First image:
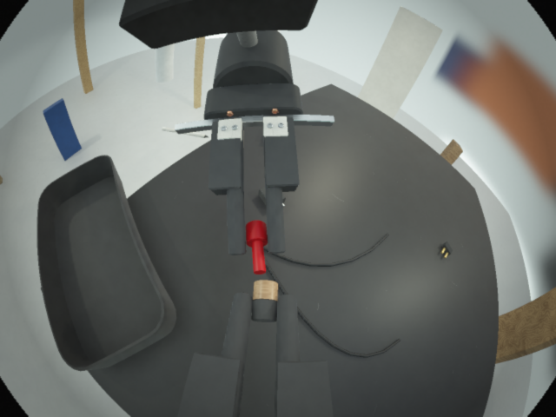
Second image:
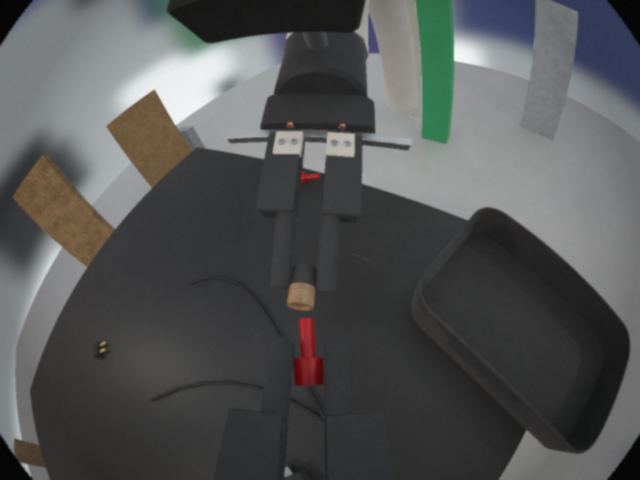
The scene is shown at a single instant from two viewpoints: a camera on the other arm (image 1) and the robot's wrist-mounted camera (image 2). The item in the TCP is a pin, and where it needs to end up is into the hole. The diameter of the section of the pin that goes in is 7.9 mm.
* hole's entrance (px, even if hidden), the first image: (266, 283)
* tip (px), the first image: (259, 272)
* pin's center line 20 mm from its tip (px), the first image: (257, 245)
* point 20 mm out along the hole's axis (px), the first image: (267, 254)
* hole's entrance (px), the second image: (300, 306)
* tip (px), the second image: (306, 319)
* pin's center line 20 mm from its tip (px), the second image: (308, 355)
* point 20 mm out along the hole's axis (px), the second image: (295, 341)
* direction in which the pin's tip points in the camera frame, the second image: [-0.06, -0.83, 0.55]
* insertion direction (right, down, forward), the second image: [0.09, -0.83, 0.56]
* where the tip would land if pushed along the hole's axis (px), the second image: (307, 307)
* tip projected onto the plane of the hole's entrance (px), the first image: (259, 283)
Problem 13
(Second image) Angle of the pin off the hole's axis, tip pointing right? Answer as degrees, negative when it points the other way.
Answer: -9
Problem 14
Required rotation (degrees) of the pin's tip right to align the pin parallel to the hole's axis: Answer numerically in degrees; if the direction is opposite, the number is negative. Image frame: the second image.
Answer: 9
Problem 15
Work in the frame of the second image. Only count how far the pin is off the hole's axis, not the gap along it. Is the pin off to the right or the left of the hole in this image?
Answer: The right
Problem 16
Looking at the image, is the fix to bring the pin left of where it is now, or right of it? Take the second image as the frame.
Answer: The fix is to bring it left.
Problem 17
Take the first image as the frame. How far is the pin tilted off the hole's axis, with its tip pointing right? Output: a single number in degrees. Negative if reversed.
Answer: 9
